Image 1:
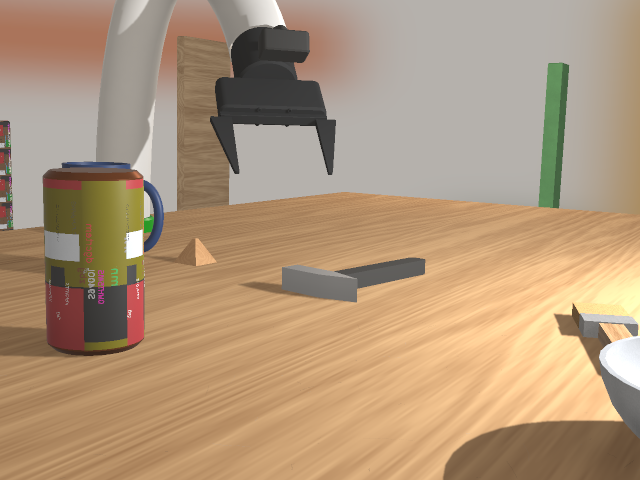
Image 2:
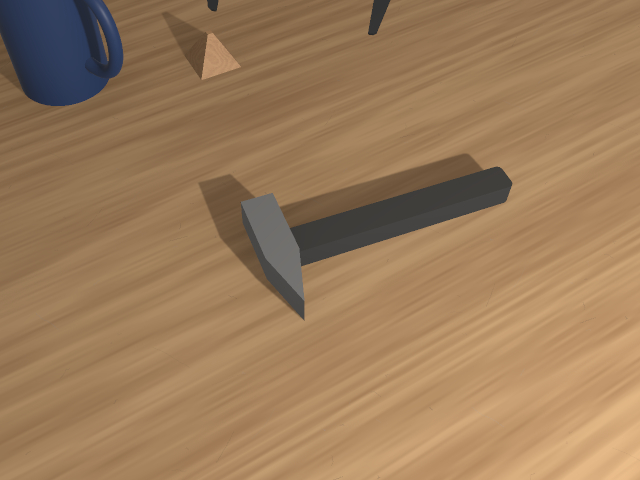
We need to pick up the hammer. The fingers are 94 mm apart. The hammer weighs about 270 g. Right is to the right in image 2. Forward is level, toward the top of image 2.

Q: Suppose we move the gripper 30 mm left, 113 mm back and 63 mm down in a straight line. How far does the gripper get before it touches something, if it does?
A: All the way
